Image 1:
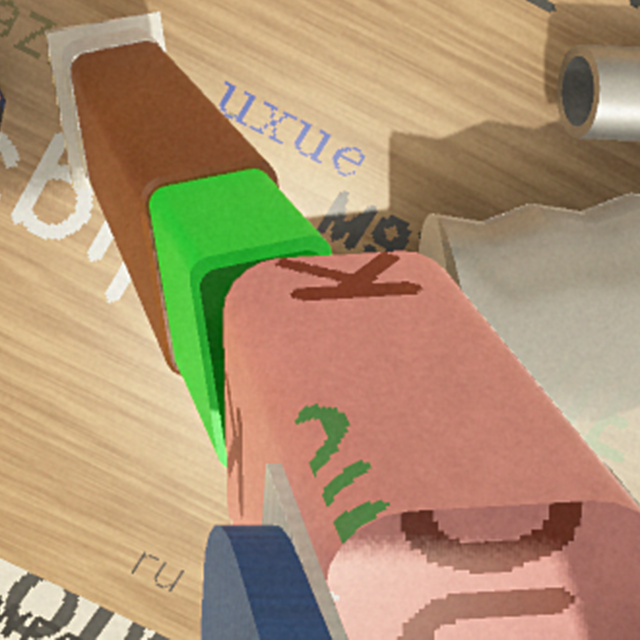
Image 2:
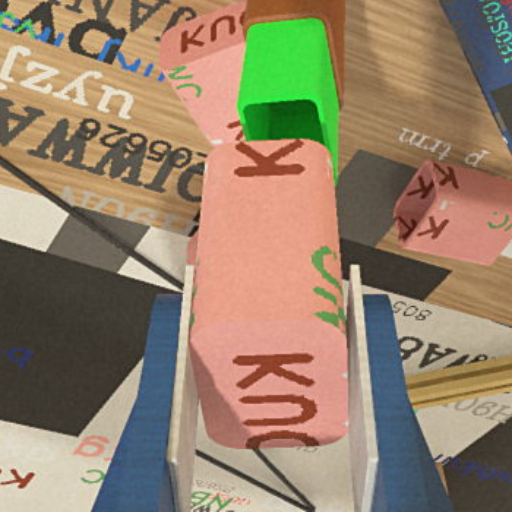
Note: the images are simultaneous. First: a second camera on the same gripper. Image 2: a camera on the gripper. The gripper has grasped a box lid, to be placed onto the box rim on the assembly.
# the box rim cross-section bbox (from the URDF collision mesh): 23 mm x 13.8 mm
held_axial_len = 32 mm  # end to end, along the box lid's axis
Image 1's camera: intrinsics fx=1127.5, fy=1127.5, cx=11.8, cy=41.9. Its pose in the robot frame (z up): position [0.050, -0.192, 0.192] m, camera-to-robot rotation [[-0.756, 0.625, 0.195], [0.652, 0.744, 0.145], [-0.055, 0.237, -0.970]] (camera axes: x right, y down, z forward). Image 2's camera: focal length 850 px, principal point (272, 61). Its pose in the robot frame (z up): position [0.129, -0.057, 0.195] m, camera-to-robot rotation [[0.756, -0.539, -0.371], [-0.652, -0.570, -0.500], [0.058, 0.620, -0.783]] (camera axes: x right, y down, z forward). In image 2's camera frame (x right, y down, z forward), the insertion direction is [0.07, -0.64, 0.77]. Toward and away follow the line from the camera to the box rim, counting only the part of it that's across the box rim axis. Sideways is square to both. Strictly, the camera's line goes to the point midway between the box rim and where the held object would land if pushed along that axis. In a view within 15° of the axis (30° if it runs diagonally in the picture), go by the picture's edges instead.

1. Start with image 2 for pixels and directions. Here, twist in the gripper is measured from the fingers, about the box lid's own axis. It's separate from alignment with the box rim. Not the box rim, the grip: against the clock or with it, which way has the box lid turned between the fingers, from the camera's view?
against

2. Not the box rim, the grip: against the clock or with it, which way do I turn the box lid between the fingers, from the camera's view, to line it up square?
with
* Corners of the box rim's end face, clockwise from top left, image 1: (186, 260), (329, 231), (356, 445), (220, 474)
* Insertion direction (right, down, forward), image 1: [-0.07, -0.21, 0.97]
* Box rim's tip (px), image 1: (273, 355)

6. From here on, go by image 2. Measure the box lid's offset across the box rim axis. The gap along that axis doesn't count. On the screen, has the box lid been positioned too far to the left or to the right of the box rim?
It has been positioned too far to the left.

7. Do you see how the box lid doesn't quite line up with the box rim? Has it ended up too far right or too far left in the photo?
It's ended up too far left.
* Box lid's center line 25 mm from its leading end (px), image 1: (445, 624)

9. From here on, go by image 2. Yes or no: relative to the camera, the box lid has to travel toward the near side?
Yes

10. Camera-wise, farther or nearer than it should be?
Farther
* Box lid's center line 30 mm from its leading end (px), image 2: (272, 377)
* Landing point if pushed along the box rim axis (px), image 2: (277, 151)
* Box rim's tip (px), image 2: (288, 145)
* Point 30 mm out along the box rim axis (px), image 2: (276, 298)
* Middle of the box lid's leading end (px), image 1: (336, 404)

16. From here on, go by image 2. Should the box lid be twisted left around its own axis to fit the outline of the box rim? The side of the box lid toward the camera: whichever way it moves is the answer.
Yes

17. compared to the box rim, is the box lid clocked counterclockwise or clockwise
clockwise

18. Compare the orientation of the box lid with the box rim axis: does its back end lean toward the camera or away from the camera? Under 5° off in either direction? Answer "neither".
neither

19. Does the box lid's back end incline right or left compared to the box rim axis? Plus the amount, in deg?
Right, 3.9°

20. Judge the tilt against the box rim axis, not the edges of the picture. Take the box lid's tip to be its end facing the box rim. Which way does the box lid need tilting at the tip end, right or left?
Right
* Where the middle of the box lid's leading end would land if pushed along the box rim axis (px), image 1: (293, 339)
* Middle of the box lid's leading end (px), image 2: (272, 206)
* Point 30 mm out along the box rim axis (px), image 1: (401, 561)
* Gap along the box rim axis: 12 mm

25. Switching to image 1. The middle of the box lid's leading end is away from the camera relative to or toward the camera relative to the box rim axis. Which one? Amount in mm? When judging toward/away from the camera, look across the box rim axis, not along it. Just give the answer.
0 mm
